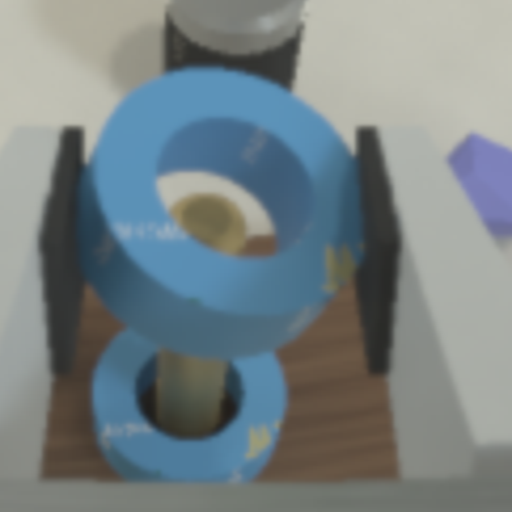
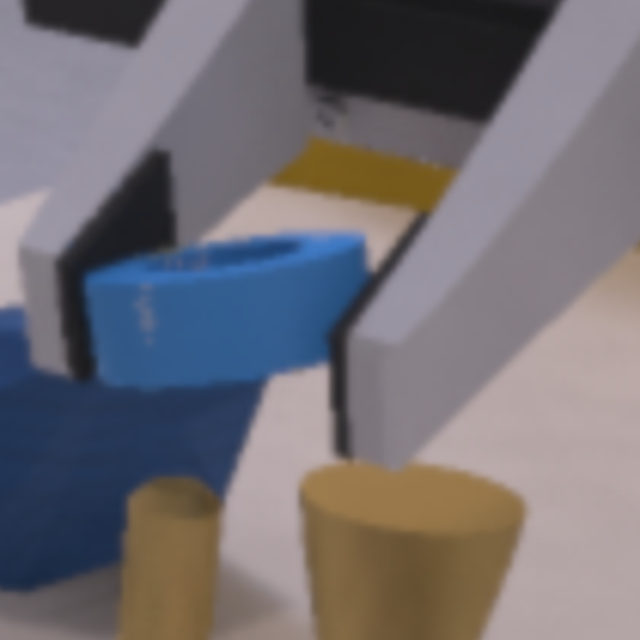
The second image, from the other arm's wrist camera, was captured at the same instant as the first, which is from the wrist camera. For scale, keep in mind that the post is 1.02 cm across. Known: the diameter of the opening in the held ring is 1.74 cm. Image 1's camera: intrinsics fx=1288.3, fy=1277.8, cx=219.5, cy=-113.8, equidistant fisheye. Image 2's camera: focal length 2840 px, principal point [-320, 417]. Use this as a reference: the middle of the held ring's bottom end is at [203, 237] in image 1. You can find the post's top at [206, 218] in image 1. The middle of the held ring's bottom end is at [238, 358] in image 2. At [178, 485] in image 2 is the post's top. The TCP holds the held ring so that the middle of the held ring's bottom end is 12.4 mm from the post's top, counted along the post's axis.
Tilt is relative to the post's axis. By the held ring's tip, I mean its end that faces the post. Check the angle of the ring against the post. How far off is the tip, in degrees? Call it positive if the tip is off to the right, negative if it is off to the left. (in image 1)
-15°

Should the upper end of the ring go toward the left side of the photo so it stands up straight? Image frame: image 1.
Yes

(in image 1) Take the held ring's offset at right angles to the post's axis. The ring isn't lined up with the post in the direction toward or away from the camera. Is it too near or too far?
Too near

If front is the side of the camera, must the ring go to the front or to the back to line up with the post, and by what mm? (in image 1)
To the back, 10.2 mm.
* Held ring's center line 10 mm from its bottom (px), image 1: [232, 192]
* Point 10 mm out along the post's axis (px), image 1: [211, 174]
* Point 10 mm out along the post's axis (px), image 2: [186, 398]
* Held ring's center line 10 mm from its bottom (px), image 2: [225, 269]
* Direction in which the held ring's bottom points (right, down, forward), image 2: [0.17, 0.97, 0.15]
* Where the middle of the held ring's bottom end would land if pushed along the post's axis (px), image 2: [227, 464]
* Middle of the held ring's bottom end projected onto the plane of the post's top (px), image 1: [198, 289]

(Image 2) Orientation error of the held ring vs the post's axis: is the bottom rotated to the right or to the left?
Right

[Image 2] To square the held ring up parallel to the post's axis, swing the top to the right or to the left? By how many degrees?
Right, 13°
